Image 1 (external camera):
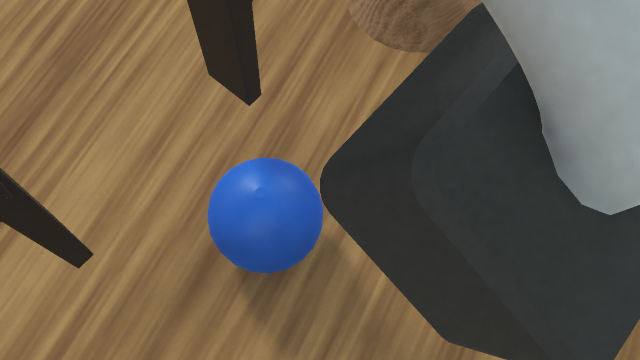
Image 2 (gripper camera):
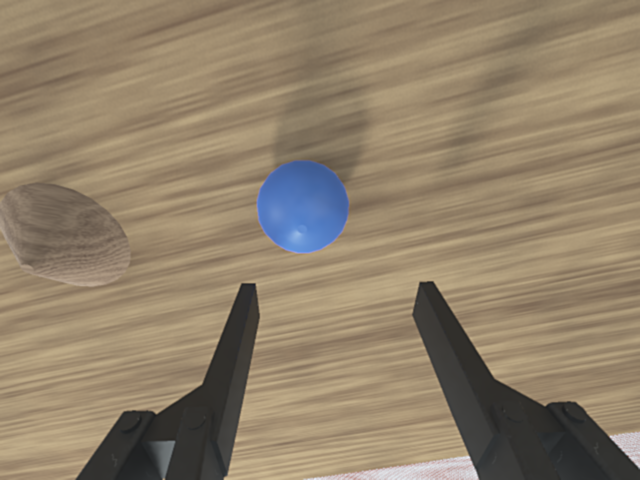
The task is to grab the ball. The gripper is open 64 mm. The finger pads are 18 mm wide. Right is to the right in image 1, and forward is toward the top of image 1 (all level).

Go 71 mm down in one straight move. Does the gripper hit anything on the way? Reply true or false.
true
